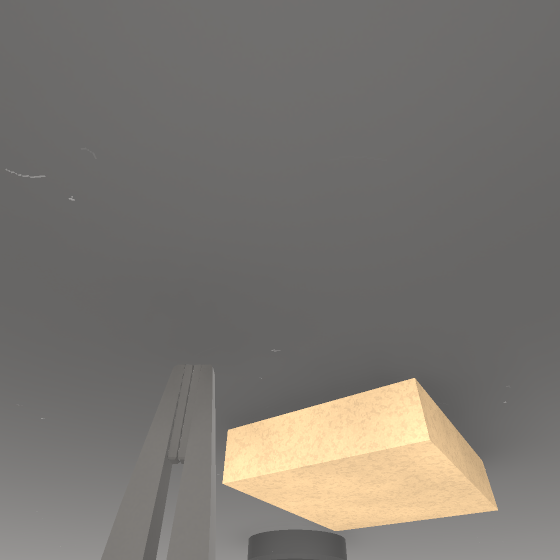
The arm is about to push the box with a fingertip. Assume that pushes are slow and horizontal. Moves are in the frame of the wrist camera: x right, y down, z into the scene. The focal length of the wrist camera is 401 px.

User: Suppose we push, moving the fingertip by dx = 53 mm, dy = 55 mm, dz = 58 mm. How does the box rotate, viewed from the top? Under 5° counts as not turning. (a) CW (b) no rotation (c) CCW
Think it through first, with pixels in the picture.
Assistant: The push goes from (195, 367) to (342, 463).
In the picture, it goes mostly right.
The center of mass is at (366, 471). Projected to the push's height, it's at (367, 479).
The push's line passes through the center of mass.
Pushing right, through the center of mass, slides it with almost no turn.
Answer: b
